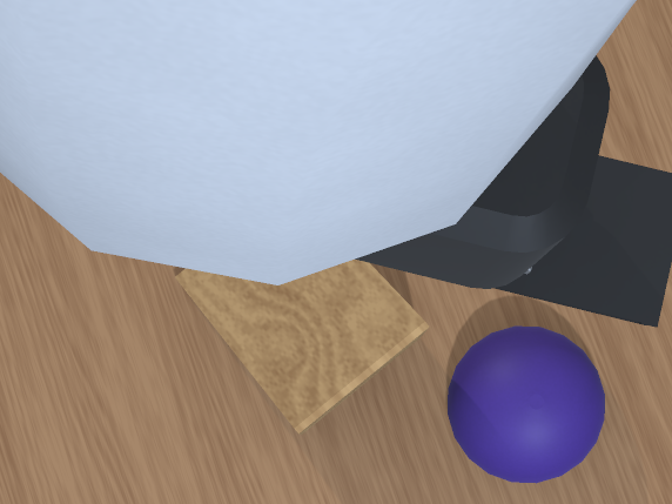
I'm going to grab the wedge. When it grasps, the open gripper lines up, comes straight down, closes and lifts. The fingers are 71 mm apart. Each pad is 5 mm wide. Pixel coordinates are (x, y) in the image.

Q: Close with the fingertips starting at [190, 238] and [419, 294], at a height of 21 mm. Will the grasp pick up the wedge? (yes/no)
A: no
